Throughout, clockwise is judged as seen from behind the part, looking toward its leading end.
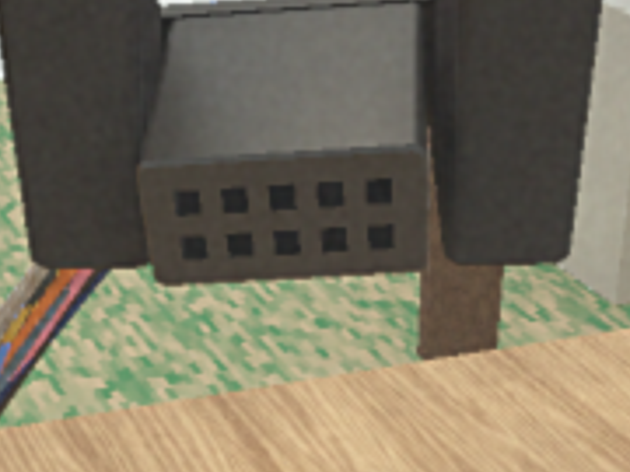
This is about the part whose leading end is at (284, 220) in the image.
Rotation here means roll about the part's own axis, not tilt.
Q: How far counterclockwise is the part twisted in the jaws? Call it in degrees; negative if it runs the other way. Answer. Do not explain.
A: -5
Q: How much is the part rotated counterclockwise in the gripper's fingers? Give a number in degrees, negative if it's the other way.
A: -5
